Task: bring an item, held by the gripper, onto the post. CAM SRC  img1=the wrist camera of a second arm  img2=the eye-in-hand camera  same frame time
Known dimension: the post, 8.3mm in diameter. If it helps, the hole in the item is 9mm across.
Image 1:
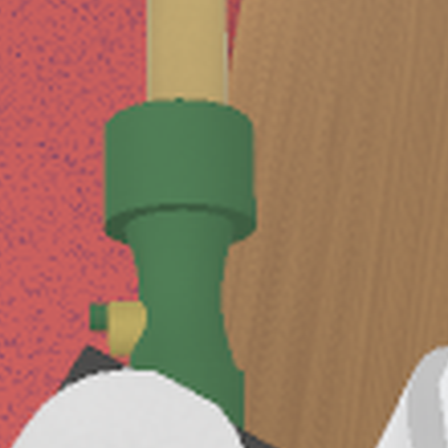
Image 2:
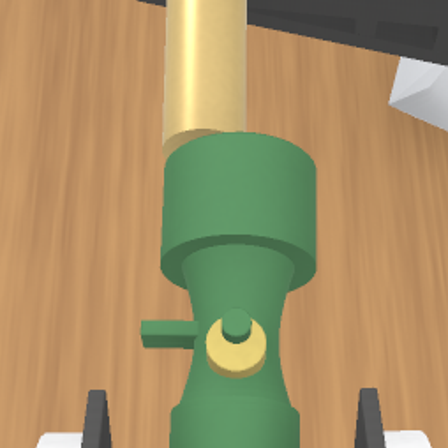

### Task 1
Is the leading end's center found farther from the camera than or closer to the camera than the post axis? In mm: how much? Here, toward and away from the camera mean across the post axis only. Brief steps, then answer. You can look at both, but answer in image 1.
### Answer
Image 1: leading end at (178, 127), post at (186, 118)
Image 2: leading end at (240, 170), post at (204, 151)
Let g be the gap along the axis, d the offset away from image 1's camera, and s the offset to the right in image 1
s ≈ -0.8 mm
In image 1 it looks 0.9 mm out along the axis: 0.92 g + 0.4 d = 0.9
In image 2 it looks 3.6 mm across the axis (right is positive): -1.0 d + 0.03 s = 3.6
Solving: g = 2.6 mm, d = -3.6 mm
=> 3.6 mm closer
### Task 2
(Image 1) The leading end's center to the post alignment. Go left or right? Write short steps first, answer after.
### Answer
Leading end at (178, 127), post at (186, 118)
Gap along the axis ≈ 2.5 mm
Pushed straight on, it lands at (178, 103)
Its miss has a component of 8.2 px left
Scale that way ≈ 9.91 px/mm
Offset = 8.2 / 9.91 = 0.8 mm
=> Right
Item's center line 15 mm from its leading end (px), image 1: (180, 273)
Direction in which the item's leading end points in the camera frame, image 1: [-0.01, -0.97, 0.24]
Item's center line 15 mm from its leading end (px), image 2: (237, 312)
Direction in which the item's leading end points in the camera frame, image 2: [0.02, -0.95, 0.30]
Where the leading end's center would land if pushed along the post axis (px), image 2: (240, 147)
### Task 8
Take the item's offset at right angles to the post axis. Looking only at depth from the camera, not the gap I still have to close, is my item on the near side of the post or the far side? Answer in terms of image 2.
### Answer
It's on the near side.
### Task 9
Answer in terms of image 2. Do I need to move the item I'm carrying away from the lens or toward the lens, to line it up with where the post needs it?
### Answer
I need to move it away from the lens.
